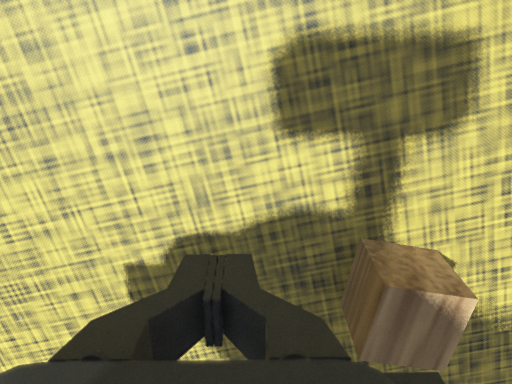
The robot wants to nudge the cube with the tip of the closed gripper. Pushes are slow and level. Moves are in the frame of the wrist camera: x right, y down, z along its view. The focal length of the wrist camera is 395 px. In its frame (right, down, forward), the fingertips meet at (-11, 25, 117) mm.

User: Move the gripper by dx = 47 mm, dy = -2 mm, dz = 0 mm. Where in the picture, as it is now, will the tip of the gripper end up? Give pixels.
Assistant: (378, 270)

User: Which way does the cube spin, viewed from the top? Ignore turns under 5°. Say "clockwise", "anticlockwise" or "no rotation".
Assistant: clockwise

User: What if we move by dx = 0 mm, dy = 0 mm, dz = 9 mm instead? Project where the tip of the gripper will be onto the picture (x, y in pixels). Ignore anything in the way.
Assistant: (221, 269)

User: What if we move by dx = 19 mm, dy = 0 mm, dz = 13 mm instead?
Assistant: (280, 267)
